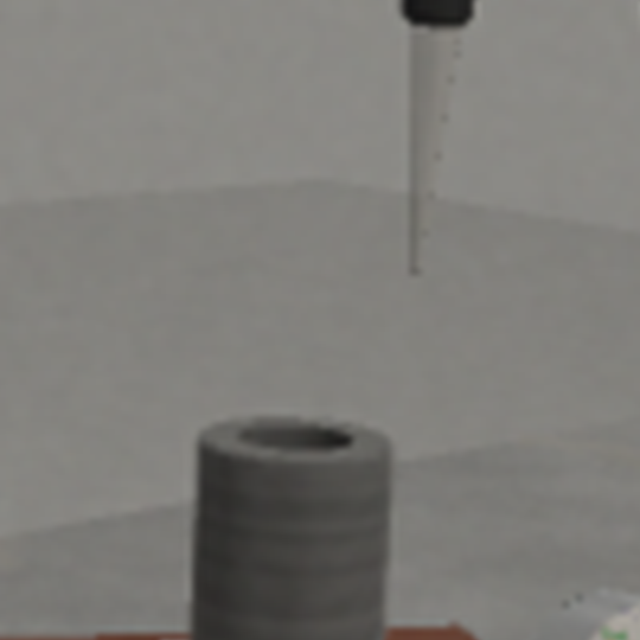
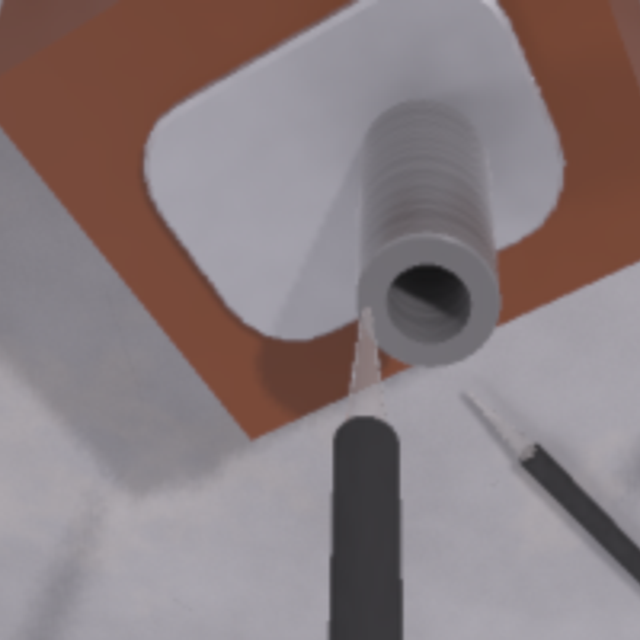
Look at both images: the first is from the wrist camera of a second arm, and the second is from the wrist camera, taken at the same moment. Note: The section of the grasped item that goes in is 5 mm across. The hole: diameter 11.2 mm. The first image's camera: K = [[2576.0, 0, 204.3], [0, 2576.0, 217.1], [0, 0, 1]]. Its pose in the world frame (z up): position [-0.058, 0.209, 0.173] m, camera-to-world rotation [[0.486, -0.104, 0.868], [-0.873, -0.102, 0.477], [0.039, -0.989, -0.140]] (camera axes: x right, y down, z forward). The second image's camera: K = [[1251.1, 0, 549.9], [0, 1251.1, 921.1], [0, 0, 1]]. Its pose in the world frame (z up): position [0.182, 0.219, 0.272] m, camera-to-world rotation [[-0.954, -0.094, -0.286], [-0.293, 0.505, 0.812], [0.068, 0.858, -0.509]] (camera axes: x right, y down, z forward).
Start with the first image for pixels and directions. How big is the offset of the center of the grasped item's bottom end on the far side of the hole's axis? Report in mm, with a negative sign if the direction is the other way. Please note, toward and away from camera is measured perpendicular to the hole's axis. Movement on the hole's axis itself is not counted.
5
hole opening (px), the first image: (296, 437)
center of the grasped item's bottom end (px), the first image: (415, 271)
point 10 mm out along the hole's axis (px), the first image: (300, 334)
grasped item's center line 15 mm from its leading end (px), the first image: (428, 116)
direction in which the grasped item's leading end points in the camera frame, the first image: [-0.07, 0.99, 0.15]
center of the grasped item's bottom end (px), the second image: (366, 311)
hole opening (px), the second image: (428, 305)
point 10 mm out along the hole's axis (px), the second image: (430, 352)
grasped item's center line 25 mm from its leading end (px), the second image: (366, 446)
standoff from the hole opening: 16 mm
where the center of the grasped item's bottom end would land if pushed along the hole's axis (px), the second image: (367, 233)
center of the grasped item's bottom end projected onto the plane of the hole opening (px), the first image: (407, 431)

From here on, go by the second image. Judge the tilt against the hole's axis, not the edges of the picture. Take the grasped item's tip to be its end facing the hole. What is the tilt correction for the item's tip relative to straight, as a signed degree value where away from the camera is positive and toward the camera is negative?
-2°

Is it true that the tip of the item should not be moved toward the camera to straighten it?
No
